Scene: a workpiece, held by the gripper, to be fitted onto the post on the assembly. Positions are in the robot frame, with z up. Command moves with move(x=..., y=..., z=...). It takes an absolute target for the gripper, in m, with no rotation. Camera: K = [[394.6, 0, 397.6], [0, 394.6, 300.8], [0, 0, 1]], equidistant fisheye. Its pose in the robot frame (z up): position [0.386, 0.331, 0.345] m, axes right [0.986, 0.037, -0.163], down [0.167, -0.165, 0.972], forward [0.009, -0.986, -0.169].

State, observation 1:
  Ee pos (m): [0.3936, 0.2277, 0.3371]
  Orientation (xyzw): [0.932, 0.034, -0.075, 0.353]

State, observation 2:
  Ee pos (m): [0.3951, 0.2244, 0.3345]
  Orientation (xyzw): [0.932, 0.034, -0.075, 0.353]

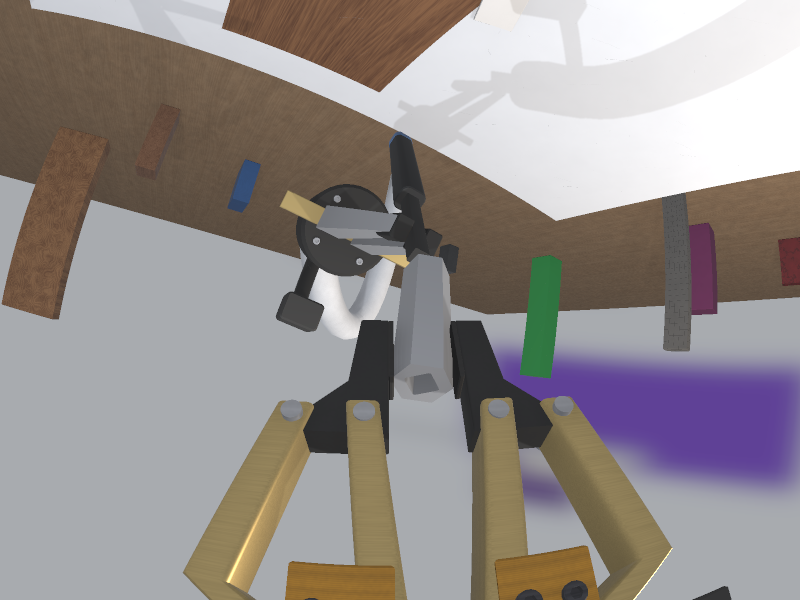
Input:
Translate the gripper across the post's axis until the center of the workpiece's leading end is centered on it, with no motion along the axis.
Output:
move(x=0.3937, y=0.2228, z=0.3362)
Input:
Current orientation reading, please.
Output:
[0.932, 0.034, -0.075, 0.353]
